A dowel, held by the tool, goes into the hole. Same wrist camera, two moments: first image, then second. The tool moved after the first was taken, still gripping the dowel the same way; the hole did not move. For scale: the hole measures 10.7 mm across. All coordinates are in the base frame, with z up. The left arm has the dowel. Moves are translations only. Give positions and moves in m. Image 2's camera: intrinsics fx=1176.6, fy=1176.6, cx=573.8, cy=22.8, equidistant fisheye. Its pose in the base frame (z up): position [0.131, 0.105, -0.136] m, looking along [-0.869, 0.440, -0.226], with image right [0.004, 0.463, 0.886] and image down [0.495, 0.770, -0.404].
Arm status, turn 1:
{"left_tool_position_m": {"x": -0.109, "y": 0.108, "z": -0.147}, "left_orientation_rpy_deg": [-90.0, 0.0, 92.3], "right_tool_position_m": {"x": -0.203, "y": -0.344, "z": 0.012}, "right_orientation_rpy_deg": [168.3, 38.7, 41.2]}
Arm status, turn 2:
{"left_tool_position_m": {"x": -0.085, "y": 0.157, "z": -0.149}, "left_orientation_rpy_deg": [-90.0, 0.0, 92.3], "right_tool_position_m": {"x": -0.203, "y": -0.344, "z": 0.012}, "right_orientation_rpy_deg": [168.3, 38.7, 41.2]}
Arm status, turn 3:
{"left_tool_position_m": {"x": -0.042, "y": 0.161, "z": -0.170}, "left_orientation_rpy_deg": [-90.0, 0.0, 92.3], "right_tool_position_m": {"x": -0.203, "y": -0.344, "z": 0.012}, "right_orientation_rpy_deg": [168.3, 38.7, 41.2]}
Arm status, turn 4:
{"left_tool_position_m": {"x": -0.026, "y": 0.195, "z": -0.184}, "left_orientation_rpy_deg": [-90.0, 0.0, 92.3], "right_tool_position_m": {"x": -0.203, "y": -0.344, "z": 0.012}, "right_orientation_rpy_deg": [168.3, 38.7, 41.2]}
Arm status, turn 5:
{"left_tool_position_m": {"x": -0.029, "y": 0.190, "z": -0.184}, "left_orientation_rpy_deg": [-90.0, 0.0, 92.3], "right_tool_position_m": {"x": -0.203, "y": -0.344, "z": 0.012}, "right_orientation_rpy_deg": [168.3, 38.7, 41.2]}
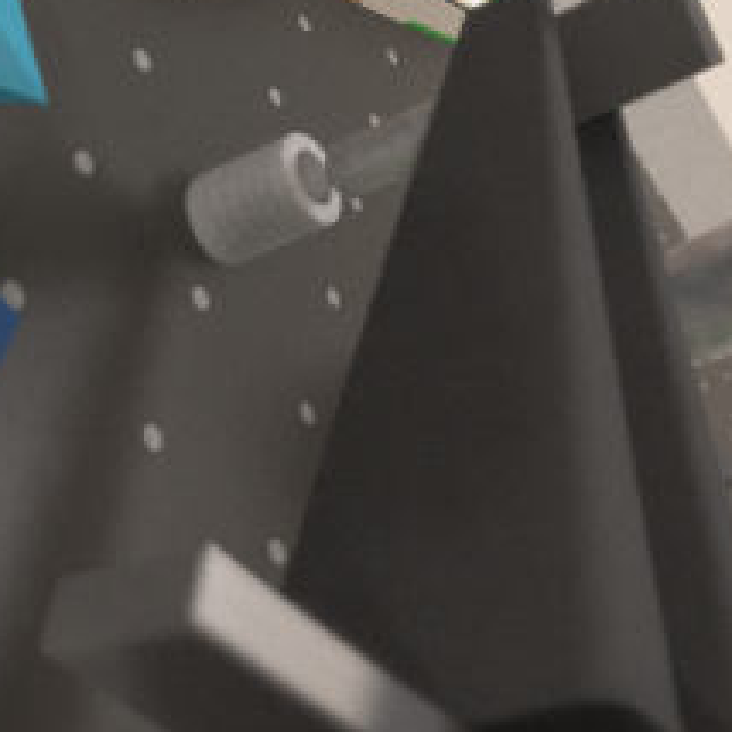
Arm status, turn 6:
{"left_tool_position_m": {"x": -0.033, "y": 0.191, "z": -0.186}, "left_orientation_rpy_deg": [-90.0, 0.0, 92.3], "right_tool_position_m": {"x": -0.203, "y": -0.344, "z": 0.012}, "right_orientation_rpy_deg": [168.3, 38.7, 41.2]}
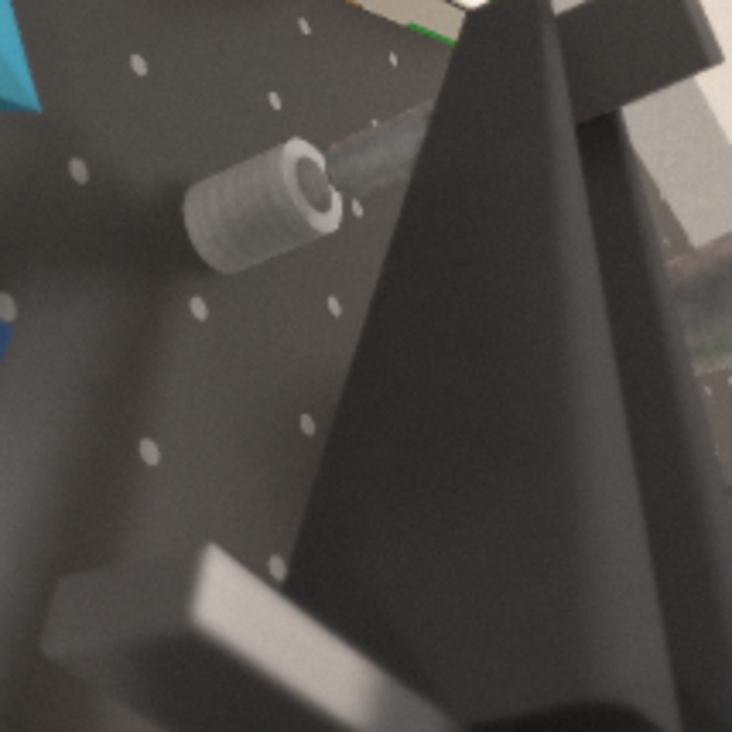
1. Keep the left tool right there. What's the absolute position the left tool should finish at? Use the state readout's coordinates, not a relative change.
{"x": -0.033, "y": 0.191, "z": -0.186}

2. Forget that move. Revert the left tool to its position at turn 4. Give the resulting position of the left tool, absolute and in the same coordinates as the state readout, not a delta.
{"x": -0.026, "y": 0.195, "z": -0.184}
